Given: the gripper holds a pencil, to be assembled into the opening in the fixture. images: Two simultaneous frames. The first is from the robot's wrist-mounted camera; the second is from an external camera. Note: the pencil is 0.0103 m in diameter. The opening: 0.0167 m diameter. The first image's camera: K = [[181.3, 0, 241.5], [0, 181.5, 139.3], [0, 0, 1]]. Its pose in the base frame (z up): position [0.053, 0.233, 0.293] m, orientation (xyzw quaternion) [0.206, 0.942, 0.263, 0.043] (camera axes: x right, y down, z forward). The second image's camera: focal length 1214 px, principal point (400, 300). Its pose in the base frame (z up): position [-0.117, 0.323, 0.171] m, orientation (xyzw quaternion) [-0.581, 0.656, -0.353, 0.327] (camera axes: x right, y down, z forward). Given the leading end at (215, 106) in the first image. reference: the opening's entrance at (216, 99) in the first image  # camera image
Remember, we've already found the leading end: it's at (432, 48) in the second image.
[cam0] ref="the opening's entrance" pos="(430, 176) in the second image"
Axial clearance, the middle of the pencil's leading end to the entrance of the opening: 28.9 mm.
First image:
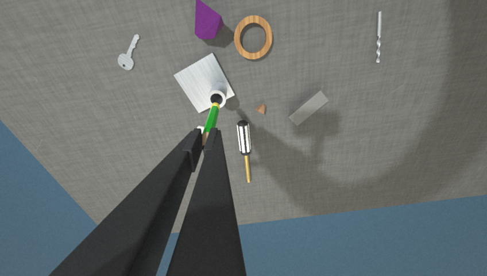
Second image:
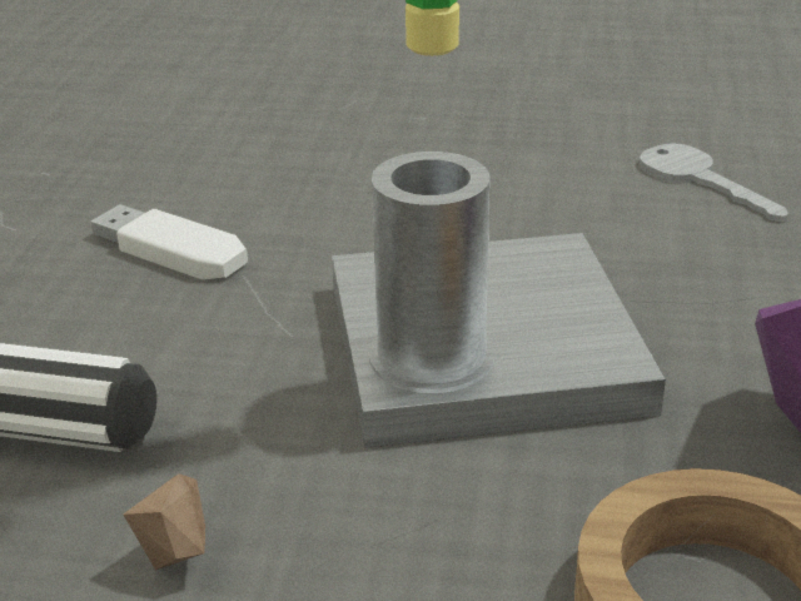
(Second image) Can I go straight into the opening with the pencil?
Yes. It's lined up and straight, so slide it straight in.

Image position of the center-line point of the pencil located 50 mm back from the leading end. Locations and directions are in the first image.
(210, 124)

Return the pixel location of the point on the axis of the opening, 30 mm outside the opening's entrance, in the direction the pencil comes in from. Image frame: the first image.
(214, 107)

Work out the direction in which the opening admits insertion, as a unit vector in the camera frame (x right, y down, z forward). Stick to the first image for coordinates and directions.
[-0.03, -0.51, 0.86]

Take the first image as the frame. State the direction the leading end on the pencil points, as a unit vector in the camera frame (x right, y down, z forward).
[-0.03, -0.51, 0.86]

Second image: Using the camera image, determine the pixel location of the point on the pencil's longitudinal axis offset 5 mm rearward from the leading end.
(432, 23)

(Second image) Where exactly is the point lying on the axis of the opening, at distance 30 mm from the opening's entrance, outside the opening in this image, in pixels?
(429, 39)

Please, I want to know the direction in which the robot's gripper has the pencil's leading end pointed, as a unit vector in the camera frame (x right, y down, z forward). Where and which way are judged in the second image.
[0.02, 0.84, 0.54]

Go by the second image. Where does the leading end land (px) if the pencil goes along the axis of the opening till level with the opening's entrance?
(433, 180)

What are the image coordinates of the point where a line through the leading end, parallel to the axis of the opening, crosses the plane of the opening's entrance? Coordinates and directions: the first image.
(217, 98)
